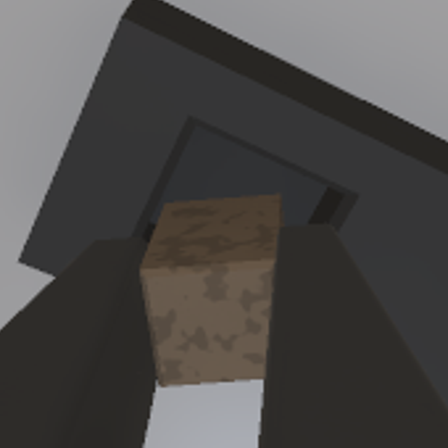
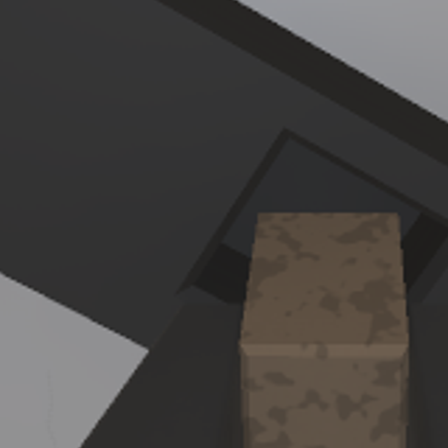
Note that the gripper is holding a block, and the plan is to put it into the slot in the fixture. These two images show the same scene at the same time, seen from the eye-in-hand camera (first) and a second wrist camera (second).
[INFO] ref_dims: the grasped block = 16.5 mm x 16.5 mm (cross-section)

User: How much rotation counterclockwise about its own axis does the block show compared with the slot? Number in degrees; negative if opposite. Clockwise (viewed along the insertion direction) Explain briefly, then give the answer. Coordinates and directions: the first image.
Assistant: Across its leading end, its midline runs from [179, 253] to [281, 245]
Matched to the slot, that would run from [183, 227] to [276, 270]
So it's rolled about 32° counterclockwise
Answer: 32
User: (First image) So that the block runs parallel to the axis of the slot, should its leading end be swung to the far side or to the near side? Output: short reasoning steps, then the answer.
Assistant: Leading end at [230, 249]
20 mm back along its center line: [218, 312]
If it were straight, that would be at [218, 323]
The difference has a component of 10.6 px to the near side
At about 6.63 px/mm, that's 10.6 / 6.63 = 1.6 mm
Its back end leans asin(1.6 / 20) = 5° that way, so its leading end points to the far side
Answer: near side
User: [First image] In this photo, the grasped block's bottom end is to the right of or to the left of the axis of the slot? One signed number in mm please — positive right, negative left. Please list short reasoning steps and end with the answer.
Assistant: Leading end at [230, 249], slot at [236, 231]
Gap along the axis ≈ 2.9 mm
Pushed straight in, it lands at [231, 240]
Its miss has a component of 3.4 px left
Scale that way ≈ 6.77 px/mm
Offset = 3.4 / 6.77 = 0.5 mm
Answer: -0.5
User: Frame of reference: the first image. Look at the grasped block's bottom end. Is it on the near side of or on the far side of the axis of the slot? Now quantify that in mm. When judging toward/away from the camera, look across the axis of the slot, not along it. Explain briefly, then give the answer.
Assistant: The first image: leading end at [230, 249], slot at [236, 231]
The second image: leading end at [328, 267], slot at [321, 264]
Let g be the gap along the axis, d the offset away from the first image's camera, and s the offset to the right in the first image
s ≈ -0.5 mm
In the first image it looks 2.8 mm out along the axis: 0.46 g + 0.89 d = 2.8
In the second image it looks 0.3 mm out along the axis: 0.52 g - 0.83 d - 0.2 s = 0.3
Solving: g = 3.0 mm, d = 1.6 mm
Answer: far side, 1.6 mm
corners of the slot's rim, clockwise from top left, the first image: [194, 129], [345, 199], [274, 322], [130, 262]
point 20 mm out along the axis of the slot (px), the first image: [225, 301]
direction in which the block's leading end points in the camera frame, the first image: [-0.03, -0.39, 0.92]
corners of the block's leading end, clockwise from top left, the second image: [265, 214], [391, 215], [388, 318], [268, 317]
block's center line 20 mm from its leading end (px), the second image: [325, 386]
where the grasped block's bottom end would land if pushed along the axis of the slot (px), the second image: [328, 254]
